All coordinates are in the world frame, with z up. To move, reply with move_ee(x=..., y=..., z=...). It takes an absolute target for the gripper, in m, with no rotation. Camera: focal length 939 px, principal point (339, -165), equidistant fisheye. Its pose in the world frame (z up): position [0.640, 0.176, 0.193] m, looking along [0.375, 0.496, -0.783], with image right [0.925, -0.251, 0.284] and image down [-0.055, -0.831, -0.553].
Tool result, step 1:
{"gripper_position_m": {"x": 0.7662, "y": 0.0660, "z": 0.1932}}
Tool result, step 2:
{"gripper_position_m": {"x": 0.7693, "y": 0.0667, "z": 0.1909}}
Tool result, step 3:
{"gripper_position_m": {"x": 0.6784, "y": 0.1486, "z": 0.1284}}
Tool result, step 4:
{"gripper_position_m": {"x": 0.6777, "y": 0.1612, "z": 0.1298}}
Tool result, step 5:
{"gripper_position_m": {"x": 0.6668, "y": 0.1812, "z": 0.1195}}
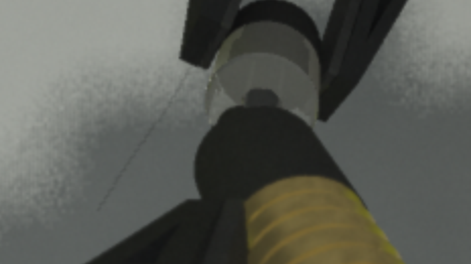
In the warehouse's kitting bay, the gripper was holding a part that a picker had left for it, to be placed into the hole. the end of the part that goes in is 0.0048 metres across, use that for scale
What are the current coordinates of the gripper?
{"x": 0.6668, "y": 0.1812, "z": 0.1195}
